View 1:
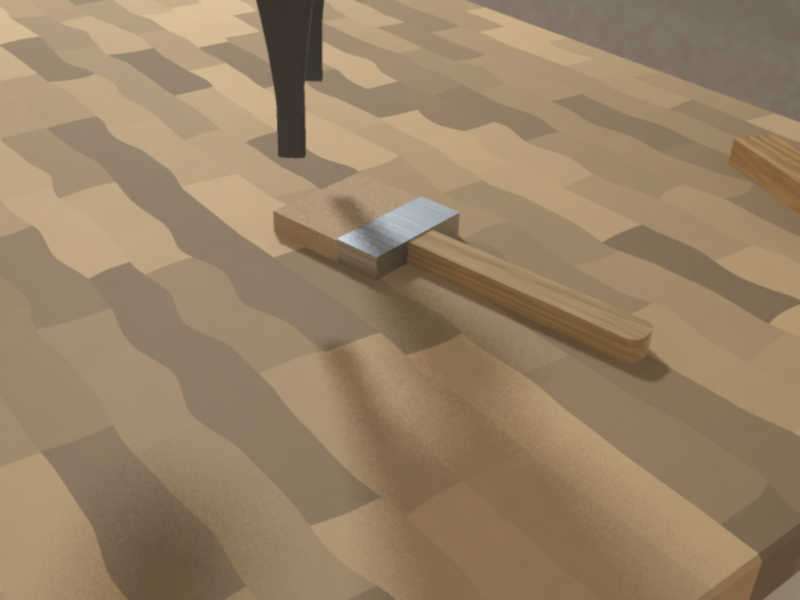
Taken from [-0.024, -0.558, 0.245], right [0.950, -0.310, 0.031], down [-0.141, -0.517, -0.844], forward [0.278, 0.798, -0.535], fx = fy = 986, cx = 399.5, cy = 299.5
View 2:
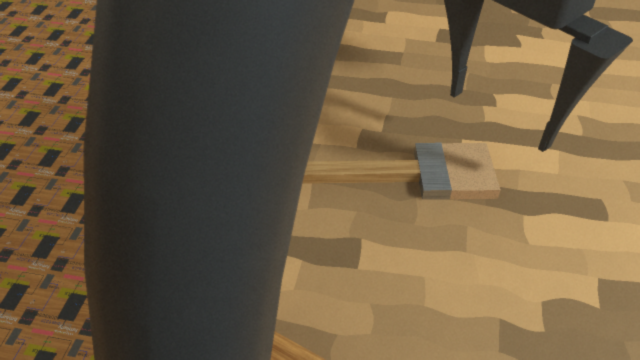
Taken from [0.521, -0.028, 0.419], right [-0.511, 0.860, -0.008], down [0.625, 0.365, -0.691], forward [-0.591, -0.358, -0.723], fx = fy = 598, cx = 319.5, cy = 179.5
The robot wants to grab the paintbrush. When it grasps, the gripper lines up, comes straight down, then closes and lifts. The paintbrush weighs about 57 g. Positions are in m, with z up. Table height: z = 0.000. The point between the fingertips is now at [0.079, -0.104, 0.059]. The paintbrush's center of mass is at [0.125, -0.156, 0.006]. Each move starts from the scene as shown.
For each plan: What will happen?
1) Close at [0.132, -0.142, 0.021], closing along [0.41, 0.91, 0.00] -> The fingers miss it, and close on air.
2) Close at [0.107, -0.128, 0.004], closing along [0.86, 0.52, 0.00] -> It's held firmly, and lifts cleanly.
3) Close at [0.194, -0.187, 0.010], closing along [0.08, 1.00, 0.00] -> A finger hits the paintbrush on the way in.
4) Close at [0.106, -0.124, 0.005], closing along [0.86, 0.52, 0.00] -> It's held firmly, and lifts cleanly.
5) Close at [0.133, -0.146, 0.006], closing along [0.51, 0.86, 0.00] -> It's held firmly, and lifts cleanly.
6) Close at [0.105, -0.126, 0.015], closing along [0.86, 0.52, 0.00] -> The fingers miss it, and close on air.
